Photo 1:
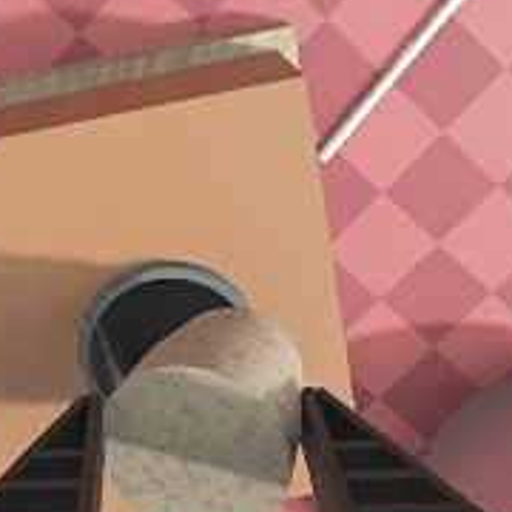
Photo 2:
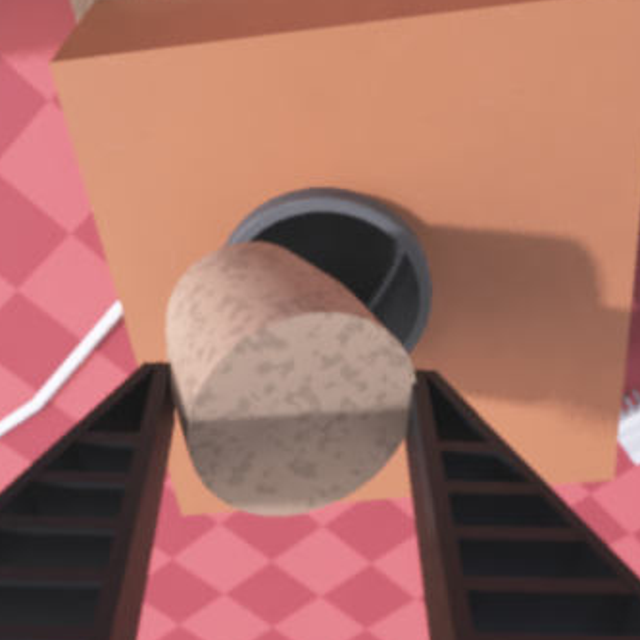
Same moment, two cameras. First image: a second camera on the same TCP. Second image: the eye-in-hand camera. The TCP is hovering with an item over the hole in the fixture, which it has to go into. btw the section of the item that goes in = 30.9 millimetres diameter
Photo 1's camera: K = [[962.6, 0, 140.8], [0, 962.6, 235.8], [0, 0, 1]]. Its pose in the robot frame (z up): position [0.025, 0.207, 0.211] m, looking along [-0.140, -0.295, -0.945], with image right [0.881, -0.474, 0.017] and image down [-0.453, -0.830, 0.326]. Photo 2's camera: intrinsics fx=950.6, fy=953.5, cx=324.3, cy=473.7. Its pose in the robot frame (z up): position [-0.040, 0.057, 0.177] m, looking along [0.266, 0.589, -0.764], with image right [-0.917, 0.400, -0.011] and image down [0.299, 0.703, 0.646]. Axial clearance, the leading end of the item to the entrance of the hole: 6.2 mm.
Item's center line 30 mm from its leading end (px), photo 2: (305, 420)

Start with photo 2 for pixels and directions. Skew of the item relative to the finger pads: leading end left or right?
Left

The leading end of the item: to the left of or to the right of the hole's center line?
Left
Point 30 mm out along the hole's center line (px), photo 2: (320, 411)

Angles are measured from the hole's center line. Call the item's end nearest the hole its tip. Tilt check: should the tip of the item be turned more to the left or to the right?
right

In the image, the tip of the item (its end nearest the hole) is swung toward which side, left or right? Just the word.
left

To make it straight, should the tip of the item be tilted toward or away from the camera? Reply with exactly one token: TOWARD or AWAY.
TOWARD

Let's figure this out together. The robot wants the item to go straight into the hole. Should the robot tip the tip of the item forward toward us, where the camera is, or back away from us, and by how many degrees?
Forward toward us, 3 degrees.
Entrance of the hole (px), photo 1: (169, 353)
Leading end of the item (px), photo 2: (244, 316)
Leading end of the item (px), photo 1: (236, 367)
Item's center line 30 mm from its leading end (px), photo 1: (192, 454)
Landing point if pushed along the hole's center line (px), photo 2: (247, 296)
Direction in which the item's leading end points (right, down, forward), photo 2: [-0.34, -0.59, 0.73]
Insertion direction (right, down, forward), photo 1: [-0.02, -0.33, 0.95]
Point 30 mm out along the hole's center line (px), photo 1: (177, 432)
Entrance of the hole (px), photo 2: (323, 302)
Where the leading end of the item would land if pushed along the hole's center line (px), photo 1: (233, 353)
